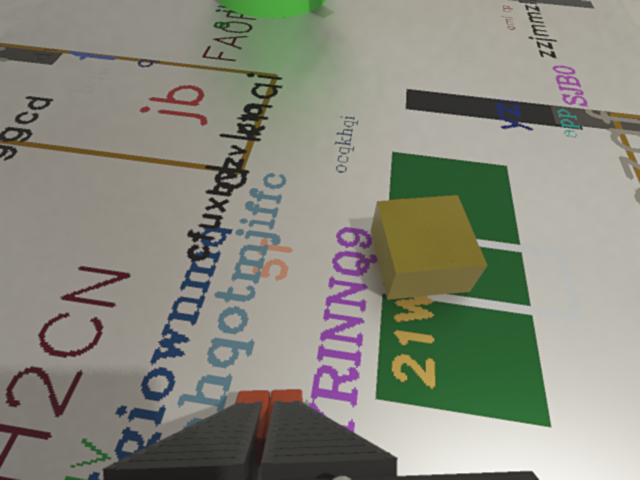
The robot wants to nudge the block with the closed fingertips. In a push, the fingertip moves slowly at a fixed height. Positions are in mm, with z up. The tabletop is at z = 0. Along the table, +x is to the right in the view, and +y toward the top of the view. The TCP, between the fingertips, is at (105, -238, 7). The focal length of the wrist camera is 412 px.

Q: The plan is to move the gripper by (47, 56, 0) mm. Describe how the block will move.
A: It slides along with almost no turn.

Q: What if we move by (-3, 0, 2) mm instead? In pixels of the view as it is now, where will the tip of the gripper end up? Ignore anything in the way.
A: (260, 399)

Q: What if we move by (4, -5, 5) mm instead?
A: (281, 413)
